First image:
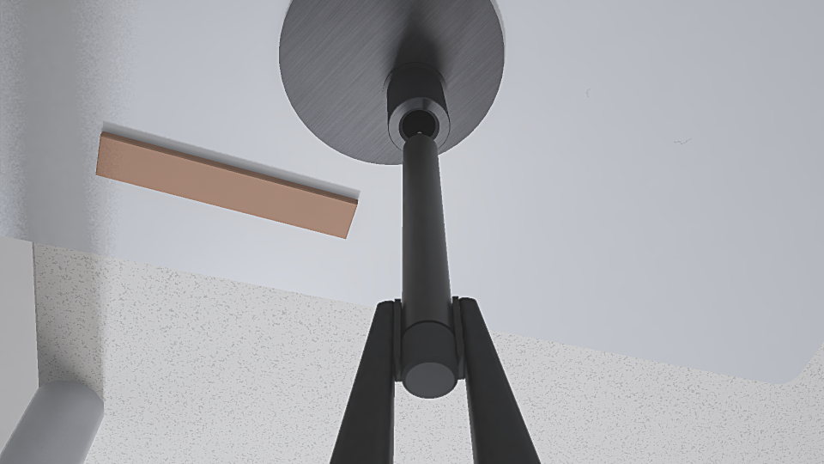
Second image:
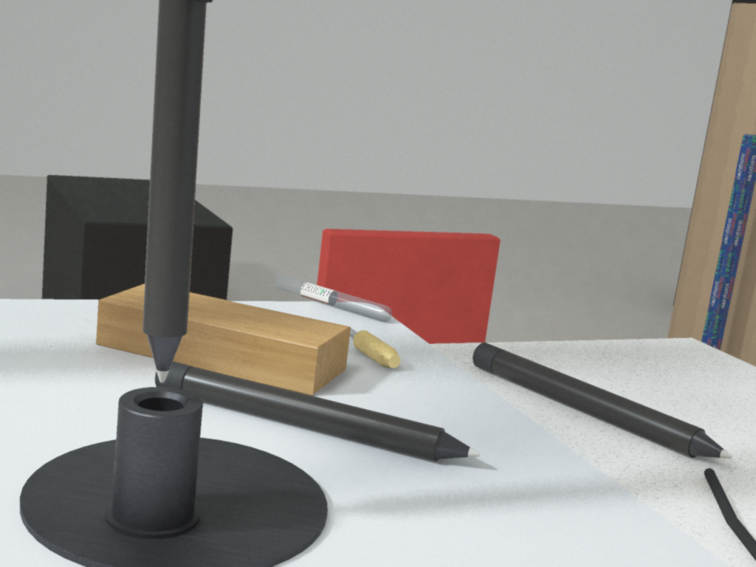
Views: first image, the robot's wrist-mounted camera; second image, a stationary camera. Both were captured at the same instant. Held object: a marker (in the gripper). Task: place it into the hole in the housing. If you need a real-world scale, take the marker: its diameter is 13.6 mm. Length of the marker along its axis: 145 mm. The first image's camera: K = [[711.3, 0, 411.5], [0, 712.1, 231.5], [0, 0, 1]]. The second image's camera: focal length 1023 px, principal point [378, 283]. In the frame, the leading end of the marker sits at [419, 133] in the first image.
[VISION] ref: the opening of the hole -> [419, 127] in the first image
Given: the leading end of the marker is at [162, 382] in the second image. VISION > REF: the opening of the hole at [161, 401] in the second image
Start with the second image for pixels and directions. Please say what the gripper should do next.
It's lined up and straight, so slide it straight in.
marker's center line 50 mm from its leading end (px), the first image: [421, 191]
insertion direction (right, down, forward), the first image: [-0.04, -0.52, 0.85]
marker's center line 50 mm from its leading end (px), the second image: [170, 225]
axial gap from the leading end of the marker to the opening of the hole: 6.3 mm
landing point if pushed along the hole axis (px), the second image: [160, 400]
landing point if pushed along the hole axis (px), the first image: [418, 127]
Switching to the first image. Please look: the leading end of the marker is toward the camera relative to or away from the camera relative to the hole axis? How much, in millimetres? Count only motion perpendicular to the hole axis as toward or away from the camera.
0.0 mm
